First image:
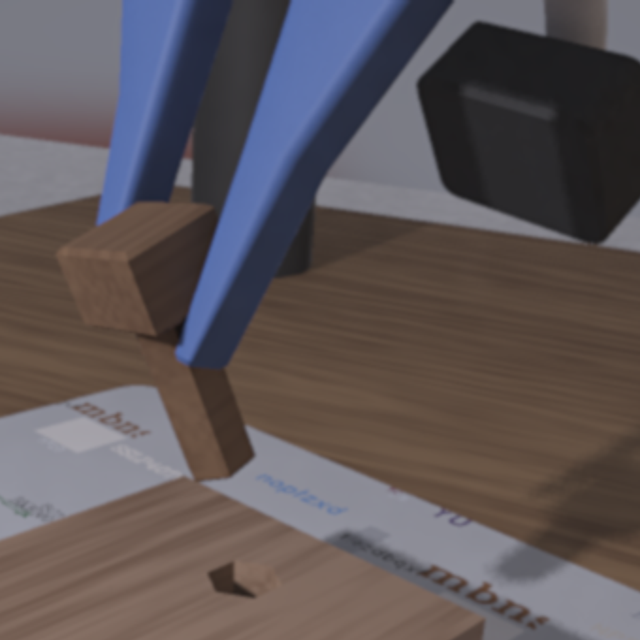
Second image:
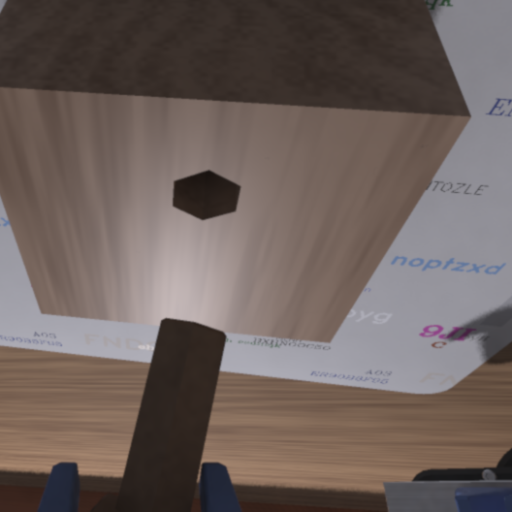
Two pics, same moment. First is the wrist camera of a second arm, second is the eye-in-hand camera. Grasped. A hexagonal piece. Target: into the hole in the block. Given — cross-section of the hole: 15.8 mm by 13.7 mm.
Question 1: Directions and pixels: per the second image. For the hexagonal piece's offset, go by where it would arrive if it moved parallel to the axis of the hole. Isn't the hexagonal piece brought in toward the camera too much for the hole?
No
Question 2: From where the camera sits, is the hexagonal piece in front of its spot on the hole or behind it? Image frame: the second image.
behind
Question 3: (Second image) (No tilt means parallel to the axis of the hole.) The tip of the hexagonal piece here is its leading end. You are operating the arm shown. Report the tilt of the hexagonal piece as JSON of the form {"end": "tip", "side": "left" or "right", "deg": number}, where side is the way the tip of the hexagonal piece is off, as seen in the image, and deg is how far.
{"end": "tip", "side": "right", "deg": 9}
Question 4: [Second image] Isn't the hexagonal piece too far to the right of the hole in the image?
No
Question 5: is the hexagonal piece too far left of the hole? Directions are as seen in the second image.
yes
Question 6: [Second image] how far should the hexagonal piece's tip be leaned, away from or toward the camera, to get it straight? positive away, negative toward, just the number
+19°
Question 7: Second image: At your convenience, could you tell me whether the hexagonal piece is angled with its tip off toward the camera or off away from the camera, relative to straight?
Toward
